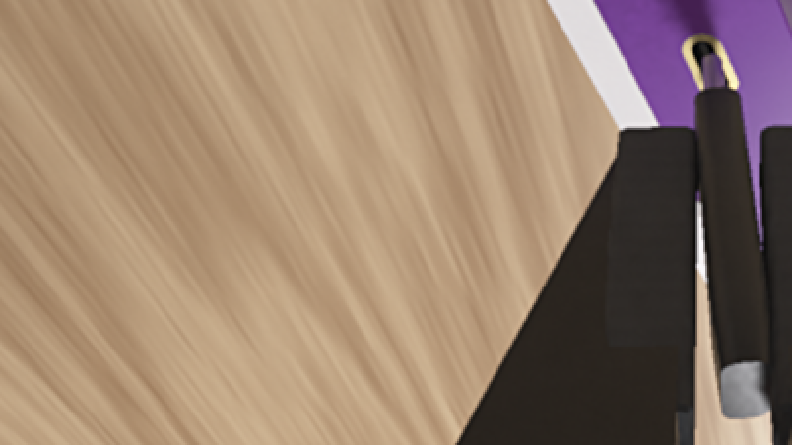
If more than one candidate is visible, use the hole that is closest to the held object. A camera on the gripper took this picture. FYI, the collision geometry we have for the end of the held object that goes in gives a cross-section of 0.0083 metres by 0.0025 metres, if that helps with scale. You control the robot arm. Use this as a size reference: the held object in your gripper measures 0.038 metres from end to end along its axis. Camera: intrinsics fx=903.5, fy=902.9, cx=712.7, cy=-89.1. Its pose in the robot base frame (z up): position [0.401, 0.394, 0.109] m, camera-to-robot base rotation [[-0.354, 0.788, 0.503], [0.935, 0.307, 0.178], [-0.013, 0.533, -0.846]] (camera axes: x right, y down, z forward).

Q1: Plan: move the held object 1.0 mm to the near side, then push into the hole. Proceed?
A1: No. Swing the held object's tail end 6° left and 6° to the near side, pivoting on its tip. Roll it 19° counterclockwise, as seen from its tail end. Then make that move, and push it straight in.
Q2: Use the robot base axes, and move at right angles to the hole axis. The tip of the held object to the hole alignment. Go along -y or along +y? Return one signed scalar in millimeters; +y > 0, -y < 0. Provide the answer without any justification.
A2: -0.6
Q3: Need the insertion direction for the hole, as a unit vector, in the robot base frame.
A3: [0.00, 0.00, -1.00]
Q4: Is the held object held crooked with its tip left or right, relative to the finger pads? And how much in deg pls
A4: left, 5°
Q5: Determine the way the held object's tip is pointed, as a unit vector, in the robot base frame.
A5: [-0.06, -0.13, -0.99]
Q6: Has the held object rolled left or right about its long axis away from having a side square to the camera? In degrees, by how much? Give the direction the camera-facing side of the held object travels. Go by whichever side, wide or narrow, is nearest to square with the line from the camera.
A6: right, 4°
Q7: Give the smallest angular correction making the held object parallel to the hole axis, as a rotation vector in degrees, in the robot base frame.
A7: [7, -4, 0]
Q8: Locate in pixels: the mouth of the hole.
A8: (710, 66)
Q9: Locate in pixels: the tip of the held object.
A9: (712, 75)
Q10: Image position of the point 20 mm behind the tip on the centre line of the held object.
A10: (727, 216)
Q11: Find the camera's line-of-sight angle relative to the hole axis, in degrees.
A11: 42°
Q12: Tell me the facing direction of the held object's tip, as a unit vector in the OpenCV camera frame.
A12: [-0.08, -0.61, 0.78]
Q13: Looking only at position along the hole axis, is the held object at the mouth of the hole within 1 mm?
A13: yes
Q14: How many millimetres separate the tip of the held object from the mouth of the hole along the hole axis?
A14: 0.6 mm
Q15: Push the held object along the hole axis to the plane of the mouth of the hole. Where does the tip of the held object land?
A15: (712, 72)
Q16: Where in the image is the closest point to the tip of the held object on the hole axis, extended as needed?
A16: (710, 70)
